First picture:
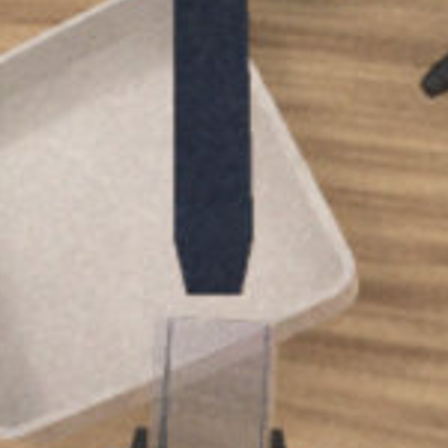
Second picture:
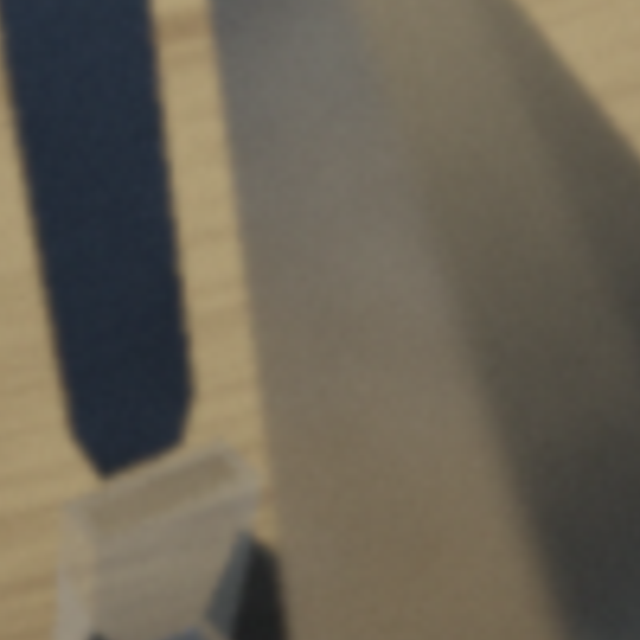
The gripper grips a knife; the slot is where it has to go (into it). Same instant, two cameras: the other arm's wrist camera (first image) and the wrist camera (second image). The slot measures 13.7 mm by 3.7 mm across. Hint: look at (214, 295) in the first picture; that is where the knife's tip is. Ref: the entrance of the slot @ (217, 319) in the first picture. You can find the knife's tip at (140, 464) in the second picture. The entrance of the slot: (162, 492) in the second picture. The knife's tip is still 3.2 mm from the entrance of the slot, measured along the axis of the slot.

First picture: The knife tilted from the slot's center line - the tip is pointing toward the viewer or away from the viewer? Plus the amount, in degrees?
toward, 7 deg
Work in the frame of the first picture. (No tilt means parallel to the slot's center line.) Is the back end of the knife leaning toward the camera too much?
No
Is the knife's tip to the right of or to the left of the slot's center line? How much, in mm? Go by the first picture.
left, 0.6 mm
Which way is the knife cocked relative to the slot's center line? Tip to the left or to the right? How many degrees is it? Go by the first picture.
right, 3 deg
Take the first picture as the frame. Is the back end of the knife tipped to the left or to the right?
left
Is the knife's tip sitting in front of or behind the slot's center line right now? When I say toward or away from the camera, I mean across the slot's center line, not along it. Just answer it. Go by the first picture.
behind
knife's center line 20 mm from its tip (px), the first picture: (212, 155)
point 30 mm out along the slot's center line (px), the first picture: (227, 101)
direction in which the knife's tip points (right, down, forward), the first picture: [0.02, 0.98, -0.20]
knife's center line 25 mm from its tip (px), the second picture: (115, 294)
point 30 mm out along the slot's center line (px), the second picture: (182, 301)
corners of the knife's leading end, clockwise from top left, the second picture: (97, 479), (179, 443), (183, 448), (101, 484)
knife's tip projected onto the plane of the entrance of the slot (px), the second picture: (139, 481)
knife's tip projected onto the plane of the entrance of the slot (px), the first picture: (213, 318)
